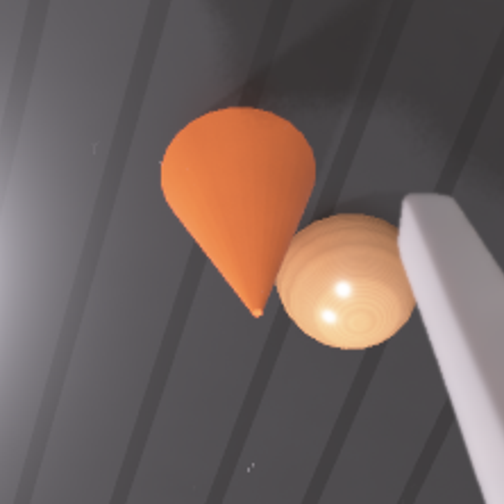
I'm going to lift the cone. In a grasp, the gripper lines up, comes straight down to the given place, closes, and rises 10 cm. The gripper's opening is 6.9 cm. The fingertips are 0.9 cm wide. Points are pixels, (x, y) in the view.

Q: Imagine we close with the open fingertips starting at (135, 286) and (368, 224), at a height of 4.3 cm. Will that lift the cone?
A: Yes.
